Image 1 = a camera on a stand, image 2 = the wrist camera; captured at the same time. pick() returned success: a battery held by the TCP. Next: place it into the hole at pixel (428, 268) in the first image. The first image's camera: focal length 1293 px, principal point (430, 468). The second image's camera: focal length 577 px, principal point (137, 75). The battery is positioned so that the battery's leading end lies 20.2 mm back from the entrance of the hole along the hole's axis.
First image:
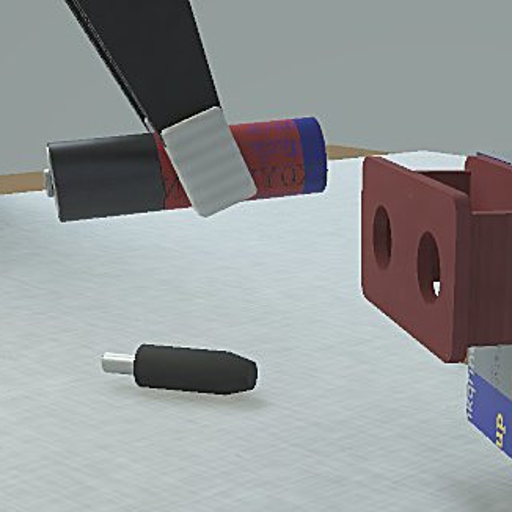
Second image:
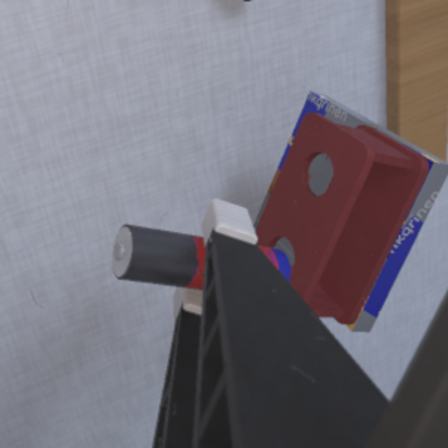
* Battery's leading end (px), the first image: (319, 154)
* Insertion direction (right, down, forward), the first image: [0.95, -0.08, 0.30]
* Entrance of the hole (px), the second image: (279, 257)
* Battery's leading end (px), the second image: (276, 274)
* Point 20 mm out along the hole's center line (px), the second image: (232, 253)
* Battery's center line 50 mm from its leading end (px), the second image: (121, 251)
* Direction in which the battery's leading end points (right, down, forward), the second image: [0.91, 0.24, 0.34]
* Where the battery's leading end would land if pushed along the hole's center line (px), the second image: (327, 278)
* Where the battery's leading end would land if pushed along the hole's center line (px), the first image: (419, 153)

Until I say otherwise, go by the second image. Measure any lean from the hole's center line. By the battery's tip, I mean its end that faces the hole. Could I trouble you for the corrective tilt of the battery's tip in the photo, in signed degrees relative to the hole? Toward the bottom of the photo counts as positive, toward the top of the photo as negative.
-2.7°

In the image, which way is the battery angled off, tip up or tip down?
Tip down
